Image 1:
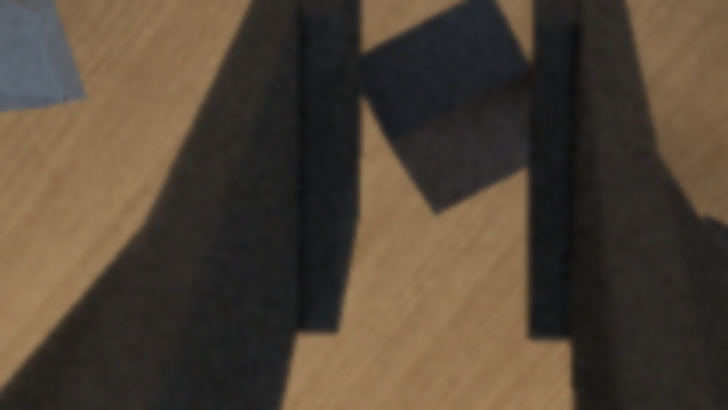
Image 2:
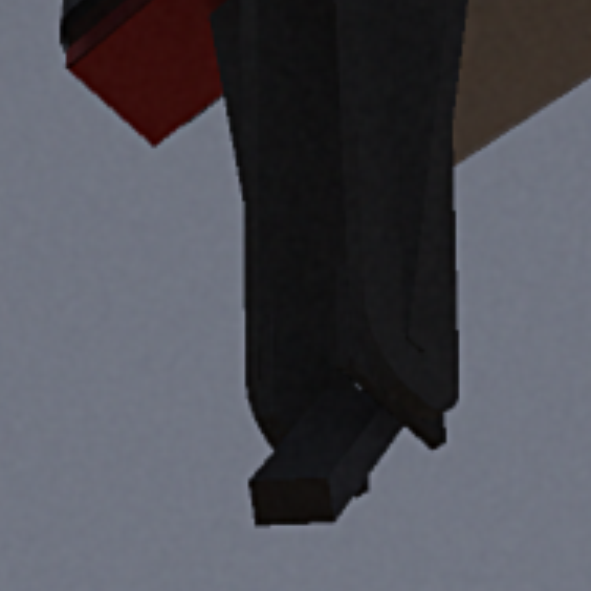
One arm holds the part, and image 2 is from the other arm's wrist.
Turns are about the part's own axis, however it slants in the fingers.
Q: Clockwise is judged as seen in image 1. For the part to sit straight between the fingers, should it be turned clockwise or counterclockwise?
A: clockwise
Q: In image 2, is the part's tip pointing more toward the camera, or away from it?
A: toward
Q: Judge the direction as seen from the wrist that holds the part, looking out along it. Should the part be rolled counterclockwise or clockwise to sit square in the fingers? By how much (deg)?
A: clockwise, 29 deg
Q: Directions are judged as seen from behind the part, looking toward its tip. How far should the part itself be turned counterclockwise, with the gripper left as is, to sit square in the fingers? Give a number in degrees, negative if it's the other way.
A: -29
